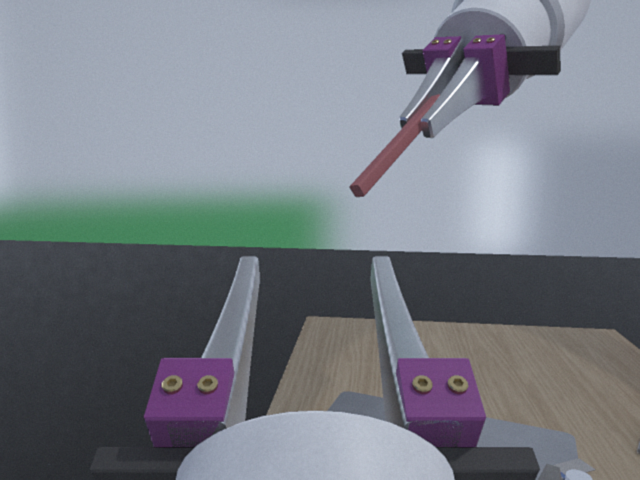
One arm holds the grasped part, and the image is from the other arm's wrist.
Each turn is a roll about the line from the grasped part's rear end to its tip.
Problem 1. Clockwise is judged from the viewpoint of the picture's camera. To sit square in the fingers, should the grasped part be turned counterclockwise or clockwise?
Clockwise

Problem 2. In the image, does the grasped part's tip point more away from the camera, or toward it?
Toward

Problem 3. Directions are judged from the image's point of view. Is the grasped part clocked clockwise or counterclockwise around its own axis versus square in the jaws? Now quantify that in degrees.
Counterclockwise, 16°
